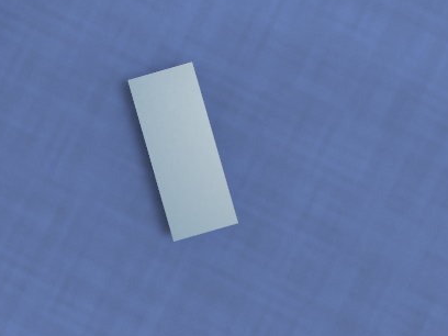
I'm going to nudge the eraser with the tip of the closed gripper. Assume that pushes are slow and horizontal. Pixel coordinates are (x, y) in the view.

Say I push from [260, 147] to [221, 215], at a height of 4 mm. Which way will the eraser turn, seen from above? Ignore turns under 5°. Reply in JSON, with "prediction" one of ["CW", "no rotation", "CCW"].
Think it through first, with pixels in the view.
In the view, it goes mostly down.
The center of mass is at [182, 150].
The push's line passes right of the center of mass.
Pushing down, right of the center of mass, turns it clockwise.
Answer: {"prediction": "CW"}
